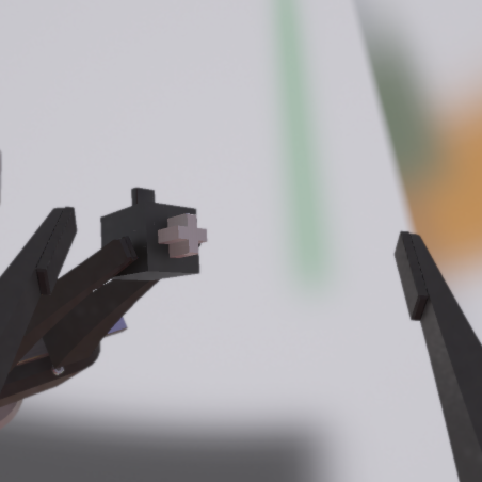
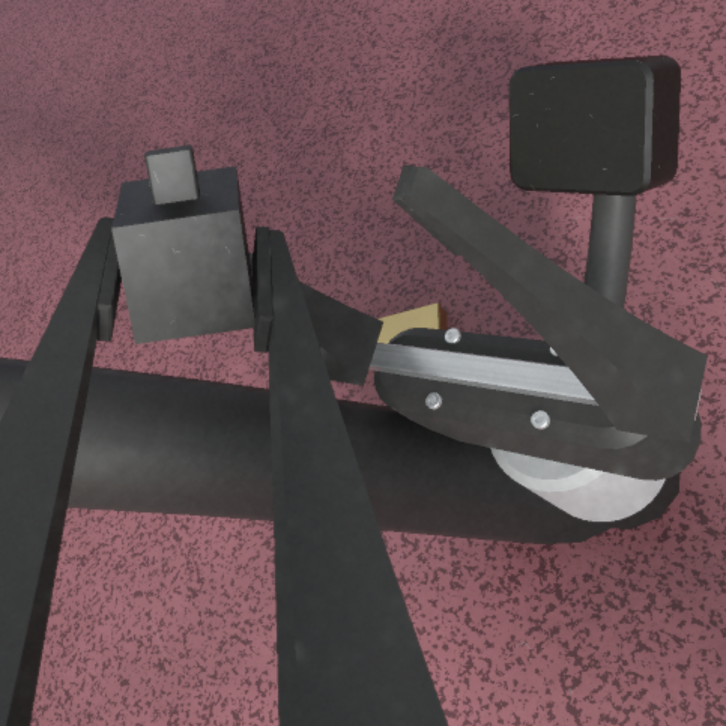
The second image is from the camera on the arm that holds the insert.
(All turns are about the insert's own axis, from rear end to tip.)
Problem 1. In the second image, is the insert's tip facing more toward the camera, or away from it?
away
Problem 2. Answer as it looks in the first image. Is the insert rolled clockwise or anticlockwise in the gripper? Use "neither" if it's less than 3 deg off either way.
clockwise
